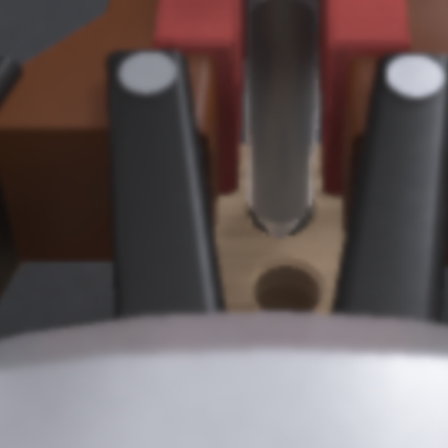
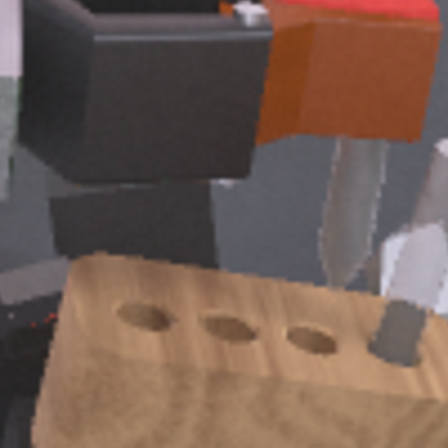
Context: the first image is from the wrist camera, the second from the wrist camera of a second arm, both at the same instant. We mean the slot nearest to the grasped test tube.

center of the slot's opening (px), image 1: [287, 288]
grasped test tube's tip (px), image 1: [279, 232]
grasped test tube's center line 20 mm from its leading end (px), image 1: [280, 126]
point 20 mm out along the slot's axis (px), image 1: [297, 175]
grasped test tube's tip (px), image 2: [336, 291]
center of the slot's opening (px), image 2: [312, 337]
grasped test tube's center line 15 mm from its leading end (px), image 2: [351, 205]
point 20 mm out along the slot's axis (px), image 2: [347, 229]
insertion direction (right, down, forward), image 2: [-0.33, 0.84, 0.43]
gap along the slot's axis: 8.2 mm
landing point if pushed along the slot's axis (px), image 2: [322, 334]
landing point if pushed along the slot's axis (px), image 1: [276, 276]
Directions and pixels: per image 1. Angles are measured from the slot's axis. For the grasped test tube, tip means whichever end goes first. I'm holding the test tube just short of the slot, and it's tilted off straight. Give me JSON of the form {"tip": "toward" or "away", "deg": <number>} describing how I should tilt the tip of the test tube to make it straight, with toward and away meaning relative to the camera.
{"tip": "toward", "deg": 7}
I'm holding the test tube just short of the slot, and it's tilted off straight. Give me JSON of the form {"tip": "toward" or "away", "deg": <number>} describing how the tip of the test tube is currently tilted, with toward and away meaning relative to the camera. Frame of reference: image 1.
{"tip": "away", "deg": 7}
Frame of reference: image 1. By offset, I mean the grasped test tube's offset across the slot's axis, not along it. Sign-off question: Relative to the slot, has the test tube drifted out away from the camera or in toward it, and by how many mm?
Out away from the camera, 1.7 mm
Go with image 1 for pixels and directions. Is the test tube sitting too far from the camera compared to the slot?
Yes
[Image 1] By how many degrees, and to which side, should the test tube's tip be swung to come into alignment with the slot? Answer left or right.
2 degrees, left
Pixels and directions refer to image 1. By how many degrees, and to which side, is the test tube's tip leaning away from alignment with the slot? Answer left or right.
2 degrees, right
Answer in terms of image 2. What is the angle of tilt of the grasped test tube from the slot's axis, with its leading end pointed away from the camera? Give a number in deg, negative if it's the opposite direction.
-1
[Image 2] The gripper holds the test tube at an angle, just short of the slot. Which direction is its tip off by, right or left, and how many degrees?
Right, 7 degrees
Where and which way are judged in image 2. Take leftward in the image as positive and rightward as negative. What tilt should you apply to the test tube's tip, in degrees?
7°
